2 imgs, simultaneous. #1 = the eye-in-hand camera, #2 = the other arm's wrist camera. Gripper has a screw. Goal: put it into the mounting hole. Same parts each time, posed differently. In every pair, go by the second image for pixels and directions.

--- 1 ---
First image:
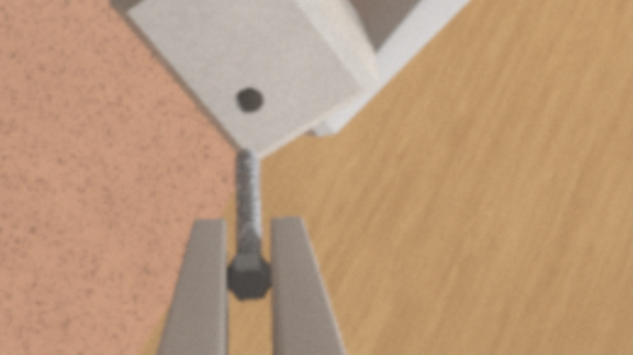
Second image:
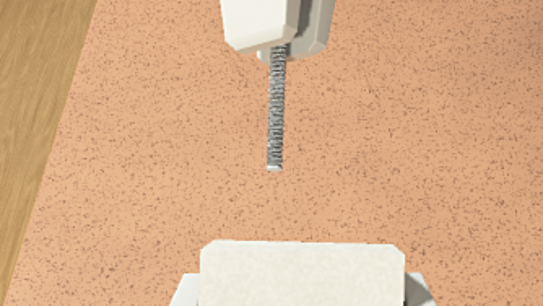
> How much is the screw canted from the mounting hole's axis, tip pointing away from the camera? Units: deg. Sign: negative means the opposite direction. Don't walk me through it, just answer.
0
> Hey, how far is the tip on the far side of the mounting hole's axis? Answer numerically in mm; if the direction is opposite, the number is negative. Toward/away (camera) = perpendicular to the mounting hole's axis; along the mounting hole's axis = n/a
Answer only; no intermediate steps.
0
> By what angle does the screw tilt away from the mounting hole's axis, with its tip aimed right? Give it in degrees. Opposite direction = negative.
0
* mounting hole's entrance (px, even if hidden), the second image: (269, 252)

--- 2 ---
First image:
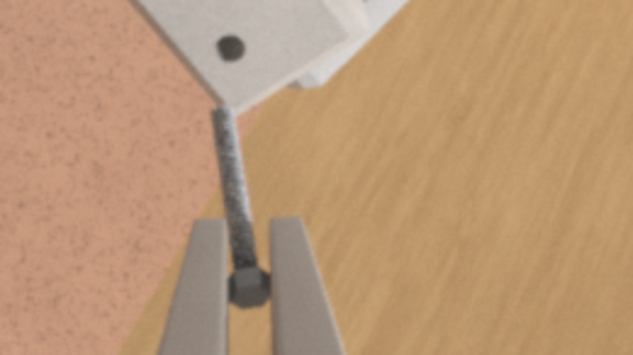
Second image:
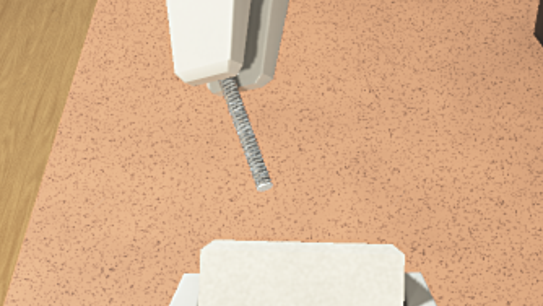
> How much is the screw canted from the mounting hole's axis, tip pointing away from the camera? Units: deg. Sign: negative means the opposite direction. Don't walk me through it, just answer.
-9
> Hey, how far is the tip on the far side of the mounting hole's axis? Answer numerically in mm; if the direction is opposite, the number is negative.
2
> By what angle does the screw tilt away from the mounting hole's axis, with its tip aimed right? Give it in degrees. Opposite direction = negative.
21
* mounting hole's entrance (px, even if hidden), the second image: (269, 252)
